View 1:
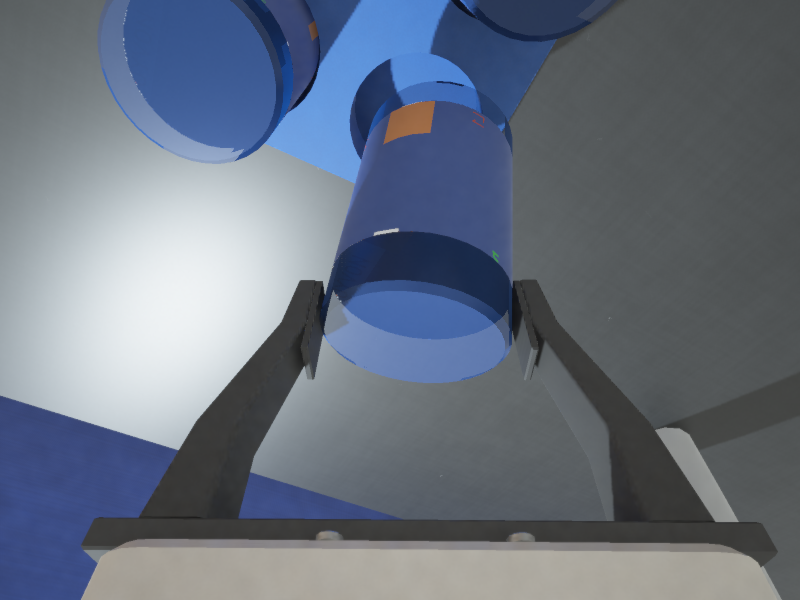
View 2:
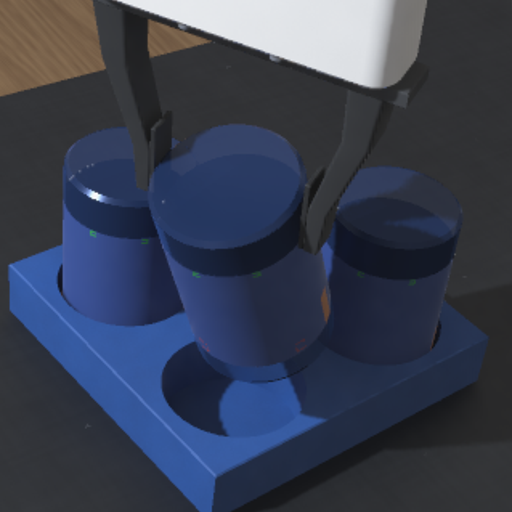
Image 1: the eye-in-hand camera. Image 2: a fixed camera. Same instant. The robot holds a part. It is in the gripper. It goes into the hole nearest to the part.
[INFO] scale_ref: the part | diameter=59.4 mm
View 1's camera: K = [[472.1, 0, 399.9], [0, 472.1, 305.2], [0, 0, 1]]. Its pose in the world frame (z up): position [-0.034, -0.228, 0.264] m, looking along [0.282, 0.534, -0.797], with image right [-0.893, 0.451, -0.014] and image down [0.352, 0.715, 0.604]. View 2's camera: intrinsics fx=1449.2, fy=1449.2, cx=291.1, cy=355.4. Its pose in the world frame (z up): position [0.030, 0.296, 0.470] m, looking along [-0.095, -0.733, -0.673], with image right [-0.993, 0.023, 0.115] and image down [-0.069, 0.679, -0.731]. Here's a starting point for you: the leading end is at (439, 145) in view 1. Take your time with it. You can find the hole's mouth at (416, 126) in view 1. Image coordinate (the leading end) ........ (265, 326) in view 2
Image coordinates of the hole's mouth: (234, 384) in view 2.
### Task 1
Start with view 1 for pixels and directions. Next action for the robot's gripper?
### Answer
Swing the part's back end 9 deg right and 18 deg closer to the camera, pivoting on its leading end. Move the part 10 mm left and 2 mm farther from the camera. Then guide it straight in.
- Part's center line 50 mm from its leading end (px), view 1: (427, 234)
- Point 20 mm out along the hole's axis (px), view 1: (416, 140)
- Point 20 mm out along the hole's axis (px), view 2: (238, 351)
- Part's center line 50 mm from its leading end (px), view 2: (245, 255)
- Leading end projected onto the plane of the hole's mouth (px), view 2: (256, 388)
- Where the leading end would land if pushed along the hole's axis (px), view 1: (435, 120)
